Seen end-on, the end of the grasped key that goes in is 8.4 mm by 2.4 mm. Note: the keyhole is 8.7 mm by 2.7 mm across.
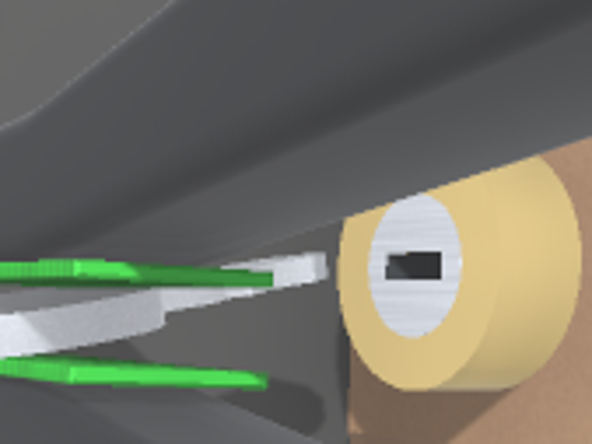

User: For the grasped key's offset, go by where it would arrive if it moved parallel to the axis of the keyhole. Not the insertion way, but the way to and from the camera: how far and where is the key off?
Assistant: 2.5 mm too far from the camera

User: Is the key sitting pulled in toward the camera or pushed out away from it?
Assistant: Pushed out away from the camera, 2.5 mm.

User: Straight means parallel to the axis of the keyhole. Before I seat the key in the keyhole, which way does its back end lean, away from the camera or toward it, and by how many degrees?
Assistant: Toward the camera, by 9 degrees.

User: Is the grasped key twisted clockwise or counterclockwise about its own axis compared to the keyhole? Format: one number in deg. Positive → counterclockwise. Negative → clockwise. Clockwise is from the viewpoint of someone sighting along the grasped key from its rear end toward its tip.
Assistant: 0

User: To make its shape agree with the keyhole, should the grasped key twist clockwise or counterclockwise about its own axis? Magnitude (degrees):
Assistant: 0°

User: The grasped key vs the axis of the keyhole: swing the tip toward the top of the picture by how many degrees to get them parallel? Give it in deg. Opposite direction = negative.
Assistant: -9

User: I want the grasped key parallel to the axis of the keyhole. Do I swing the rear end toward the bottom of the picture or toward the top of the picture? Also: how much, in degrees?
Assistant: Up, 9°
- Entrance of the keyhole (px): [413, 265]
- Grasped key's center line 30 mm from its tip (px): [71, 311]
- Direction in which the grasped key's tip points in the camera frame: [0.84, -0.18, 0.52]
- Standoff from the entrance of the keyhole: 9.8 mm
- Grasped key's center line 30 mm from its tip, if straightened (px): [44, 258]
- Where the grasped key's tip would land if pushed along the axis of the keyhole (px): [397, 267]
